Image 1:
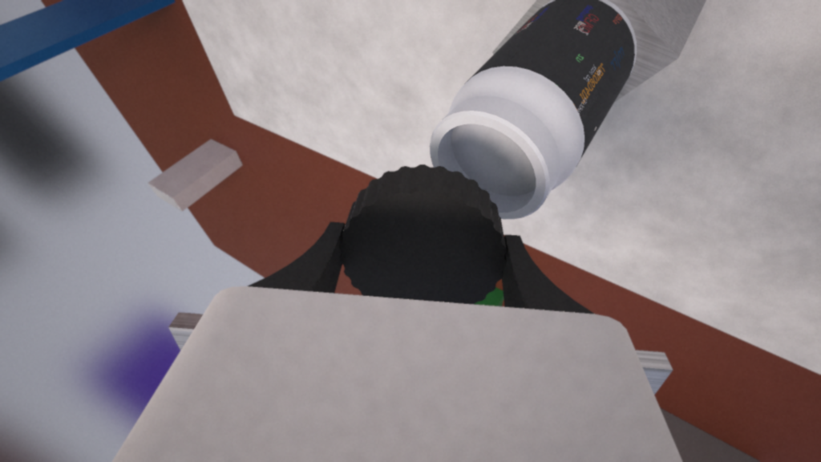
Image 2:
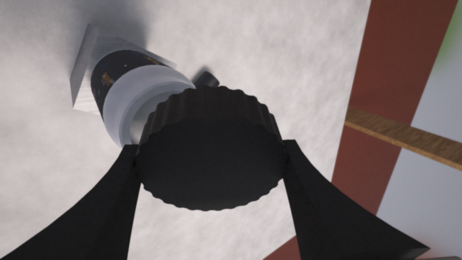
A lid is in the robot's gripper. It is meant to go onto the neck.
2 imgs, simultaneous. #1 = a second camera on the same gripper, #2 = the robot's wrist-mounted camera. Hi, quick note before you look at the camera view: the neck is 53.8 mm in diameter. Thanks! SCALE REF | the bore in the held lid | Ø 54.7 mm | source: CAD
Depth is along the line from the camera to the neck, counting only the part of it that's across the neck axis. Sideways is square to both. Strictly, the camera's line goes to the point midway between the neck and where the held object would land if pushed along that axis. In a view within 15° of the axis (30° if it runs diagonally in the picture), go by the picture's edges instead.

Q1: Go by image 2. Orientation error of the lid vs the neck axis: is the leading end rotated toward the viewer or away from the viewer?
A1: Away
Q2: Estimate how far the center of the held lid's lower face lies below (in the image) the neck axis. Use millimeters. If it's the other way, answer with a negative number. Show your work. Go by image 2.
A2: Leading end at [212, 142], neck at [171, 129]
Gap along the axis ≈ 35.4 mm
Pushed straight on, it lands at [181, 115]
Its miss has a component of 16.6 px toward the top of the picture
Scale that way ≈ 1.8 px/mm
Offset = 16.6 / 1.8 = 9.2 mm
Answer: -9.2
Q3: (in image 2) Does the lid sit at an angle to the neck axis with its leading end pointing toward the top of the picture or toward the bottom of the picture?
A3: Up
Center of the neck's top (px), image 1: [483, 171]
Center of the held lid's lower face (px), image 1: [424, 232]
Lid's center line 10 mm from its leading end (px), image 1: [422, 249]
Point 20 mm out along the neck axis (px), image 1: [460, 202]
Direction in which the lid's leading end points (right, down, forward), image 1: [0.08, -0.61, 0.79]
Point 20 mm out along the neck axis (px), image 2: [186, 145]
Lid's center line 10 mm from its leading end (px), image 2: [213, 159]
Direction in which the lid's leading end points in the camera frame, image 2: [-0.08, -0.67, 0.74]
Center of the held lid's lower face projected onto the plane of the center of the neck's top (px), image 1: [468, 177]
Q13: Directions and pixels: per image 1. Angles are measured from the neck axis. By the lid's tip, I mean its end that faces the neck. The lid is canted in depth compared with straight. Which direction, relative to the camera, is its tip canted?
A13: Away from the camera
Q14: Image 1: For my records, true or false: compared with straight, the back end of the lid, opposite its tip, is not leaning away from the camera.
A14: True
